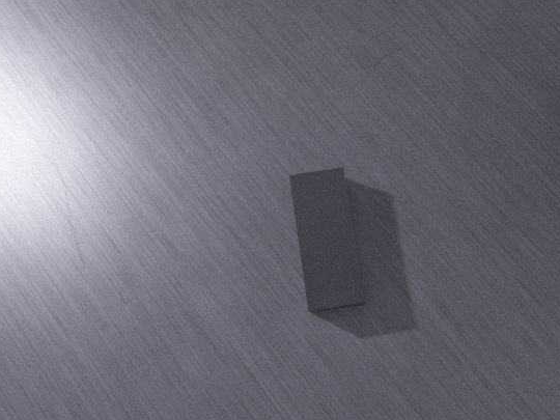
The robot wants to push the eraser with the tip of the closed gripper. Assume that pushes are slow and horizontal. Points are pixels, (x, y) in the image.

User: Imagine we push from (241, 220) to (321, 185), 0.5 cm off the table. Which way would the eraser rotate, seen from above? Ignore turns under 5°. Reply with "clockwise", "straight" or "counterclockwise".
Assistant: clockwise
